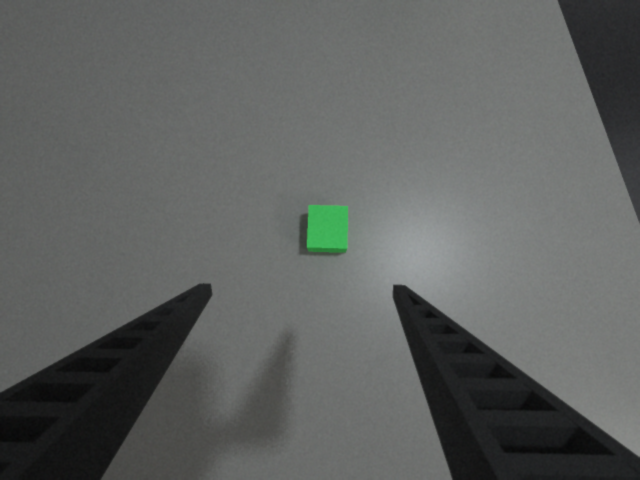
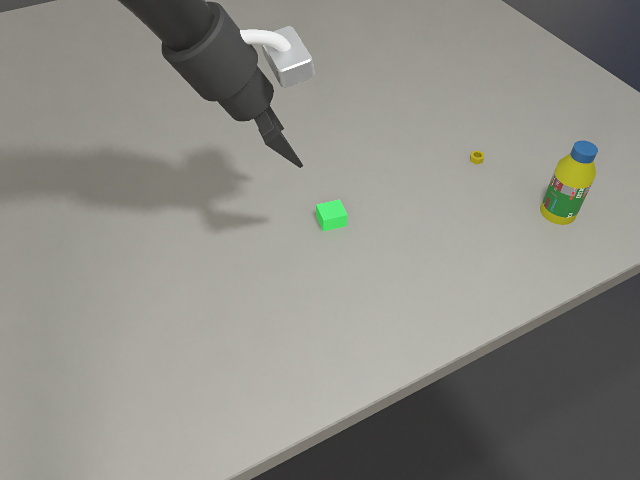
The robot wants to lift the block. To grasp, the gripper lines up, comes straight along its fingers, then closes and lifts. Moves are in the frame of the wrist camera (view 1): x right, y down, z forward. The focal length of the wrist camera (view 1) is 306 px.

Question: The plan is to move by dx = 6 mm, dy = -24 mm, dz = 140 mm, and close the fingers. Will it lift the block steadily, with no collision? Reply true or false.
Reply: true

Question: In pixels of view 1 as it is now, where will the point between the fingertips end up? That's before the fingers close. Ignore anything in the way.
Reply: (319, 233)

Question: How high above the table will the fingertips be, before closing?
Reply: 5 mm
